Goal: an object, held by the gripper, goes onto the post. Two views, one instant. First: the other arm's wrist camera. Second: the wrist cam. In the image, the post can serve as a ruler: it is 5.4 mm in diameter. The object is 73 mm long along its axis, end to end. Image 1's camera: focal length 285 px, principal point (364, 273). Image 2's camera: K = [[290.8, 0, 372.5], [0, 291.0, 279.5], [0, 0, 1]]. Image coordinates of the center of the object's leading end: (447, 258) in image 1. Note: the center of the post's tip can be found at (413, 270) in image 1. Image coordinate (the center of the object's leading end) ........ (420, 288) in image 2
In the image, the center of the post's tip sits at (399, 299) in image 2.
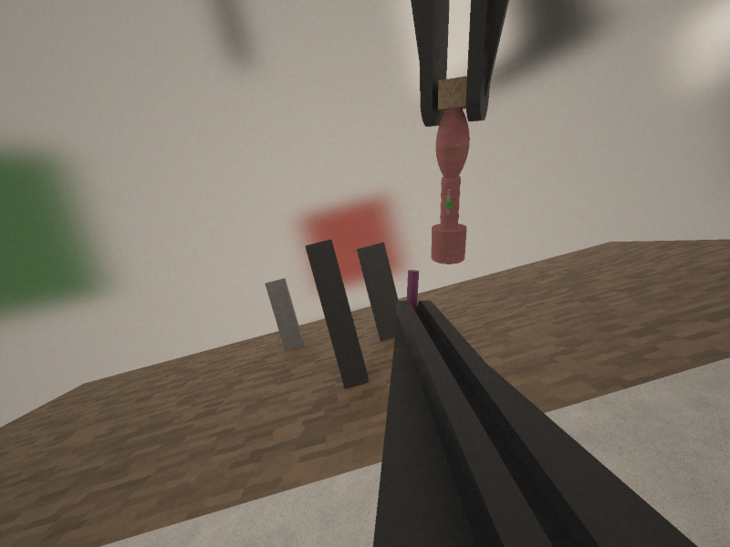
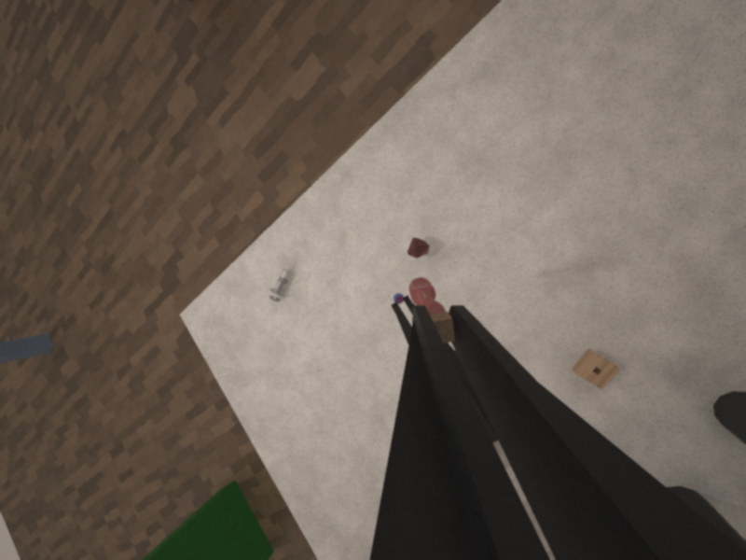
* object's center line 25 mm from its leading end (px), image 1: (449, 206)
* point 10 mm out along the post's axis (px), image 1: (414, 250)
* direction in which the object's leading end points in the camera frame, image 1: [0.08, 0.91, 0.40]
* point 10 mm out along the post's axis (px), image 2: (399, 299)
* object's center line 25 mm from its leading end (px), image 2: (425, 299)
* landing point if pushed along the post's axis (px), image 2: (419, 288)
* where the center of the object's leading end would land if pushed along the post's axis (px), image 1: (446, 271)
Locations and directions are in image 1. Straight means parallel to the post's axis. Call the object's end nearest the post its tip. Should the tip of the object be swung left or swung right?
It should be swung left.
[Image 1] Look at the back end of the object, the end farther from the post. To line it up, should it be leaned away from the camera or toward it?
Away
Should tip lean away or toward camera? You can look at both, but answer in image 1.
toward
